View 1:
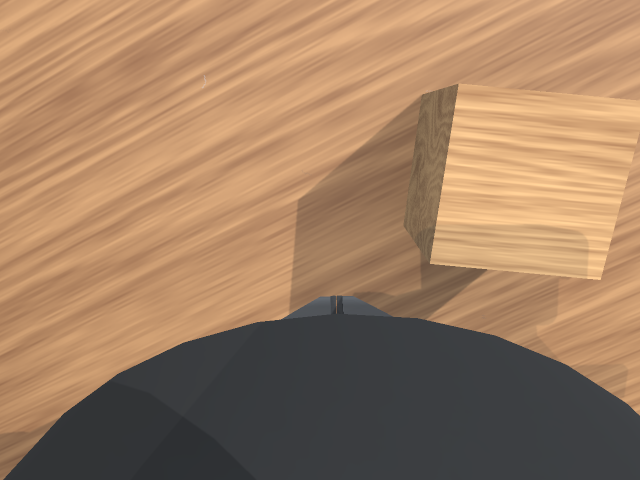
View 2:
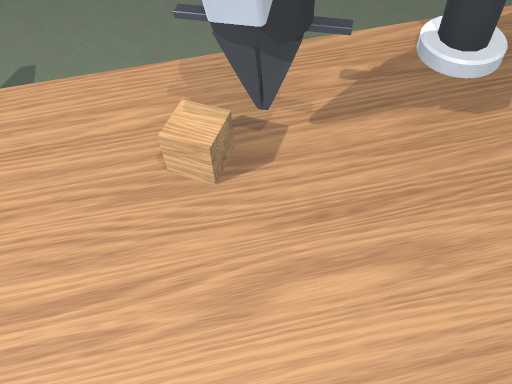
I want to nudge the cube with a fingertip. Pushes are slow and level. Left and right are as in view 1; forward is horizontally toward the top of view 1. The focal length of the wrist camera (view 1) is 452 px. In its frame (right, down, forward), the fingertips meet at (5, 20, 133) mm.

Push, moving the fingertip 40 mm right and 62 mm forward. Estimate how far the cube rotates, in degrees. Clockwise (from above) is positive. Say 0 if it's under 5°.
21

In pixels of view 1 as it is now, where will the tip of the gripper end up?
(495, 85)

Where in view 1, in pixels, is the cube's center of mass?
(500, 176)

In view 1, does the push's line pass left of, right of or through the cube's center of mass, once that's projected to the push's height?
Left of it

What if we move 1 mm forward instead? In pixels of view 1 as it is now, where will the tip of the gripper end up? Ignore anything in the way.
(336, 304)
